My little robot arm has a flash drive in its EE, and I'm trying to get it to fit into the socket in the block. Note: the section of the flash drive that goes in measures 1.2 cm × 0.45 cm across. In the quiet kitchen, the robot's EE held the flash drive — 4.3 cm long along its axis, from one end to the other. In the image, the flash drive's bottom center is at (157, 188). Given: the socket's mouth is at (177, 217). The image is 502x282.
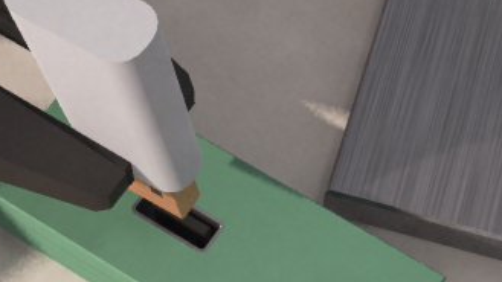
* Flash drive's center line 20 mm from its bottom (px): (127, 118)
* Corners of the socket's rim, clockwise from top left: (153, 184), (221, 225), (202, 250), (133, 209)
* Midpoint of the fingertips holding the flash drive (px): (153, 148)
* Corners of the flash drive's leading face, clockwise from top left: (132, 157), (201, 195), (183, 220), (114, 181)
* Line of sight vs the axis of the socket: 27 degrees
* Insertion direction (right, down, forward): [0.00, 0.39, 0.92]
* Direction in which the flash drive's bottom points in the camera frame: [0.11, 0.34, 0.93]
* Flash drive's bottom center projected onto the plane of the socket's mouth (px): (162, 221)

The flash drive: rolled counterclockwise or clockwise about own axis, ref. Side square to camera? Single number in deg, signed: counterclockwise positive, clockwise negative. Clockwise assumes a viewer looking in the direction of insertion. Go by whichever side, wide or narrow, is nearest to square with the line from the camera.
34

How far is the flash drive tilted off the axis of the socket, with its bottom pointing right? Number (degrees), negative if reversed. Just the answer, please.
7

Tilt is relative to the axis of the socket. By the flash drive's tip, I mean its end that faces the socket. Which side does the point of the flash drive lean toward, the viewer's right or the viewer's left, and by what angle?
The viewer's right, 7°

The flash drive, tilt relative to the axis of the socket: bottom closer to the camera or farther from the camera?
Farther

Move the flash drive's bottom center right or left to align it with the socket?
Right

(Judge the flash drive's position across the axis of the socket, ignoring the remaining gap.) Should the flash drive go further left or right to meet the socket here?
right
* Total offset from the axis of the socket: 2 mm
